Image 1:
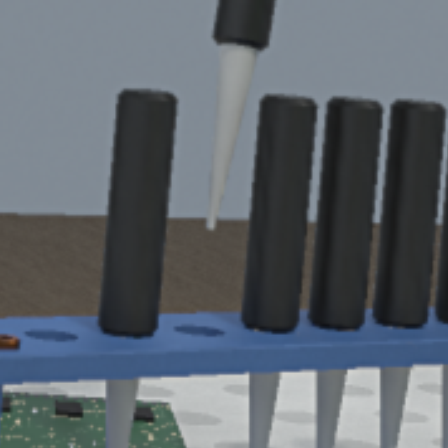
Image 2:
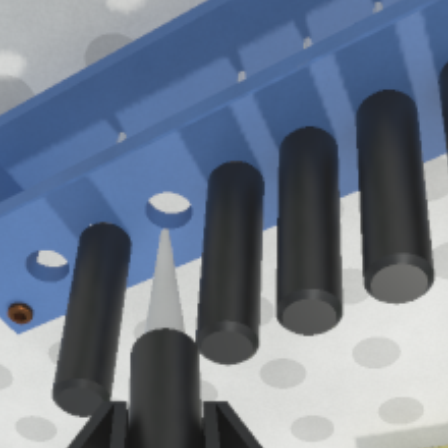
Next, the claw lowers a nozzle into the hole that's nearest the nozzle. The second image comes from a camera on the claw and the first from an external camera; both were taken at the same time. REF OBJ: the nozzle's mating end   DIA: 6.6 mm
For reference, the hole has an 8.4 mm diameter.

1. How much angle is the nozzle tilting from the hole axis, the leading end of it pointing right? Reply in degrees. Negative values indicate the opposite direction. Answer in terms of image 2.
-3
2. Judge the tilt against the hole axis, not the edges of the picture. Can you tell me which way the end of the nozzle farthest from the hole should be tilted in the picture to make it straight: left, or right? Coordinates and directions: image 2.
Left
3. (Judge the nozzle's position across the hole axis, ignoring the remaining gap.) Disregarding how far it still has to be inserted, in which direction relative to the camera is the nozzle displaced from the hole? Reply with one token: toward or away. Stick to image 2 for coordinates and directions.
toward
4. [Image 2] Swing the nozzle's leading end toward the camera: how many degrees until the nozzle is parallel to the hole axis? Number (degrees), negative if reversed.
10
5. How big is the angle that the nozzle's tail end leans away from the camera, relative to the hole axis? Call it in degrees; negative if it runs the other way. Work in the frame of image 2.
-10
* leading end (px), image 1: [210, 228]
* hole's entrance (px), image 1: [199, 330]
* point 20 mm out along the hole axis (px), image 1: [210, 207]
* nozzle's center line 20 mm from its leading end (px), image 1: [229, 109]
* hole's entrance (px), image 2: [168, 211]
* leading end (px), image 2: [165, 232]
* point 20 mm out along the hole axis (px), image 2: [160, 292]
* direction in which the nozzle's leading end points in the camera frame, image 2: [0.00, -0.69, 0.72]
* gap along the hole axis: 15 mm
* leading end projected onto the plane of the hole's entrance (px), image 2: [171, 170]
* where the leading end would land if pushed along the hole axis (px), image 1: [202, 321]
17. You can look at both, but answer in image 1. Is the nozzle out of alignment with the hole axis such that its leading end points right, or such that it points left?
left
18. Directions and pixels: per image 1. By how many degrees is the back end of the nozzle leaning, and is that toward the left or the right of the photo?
4°, toward the right.
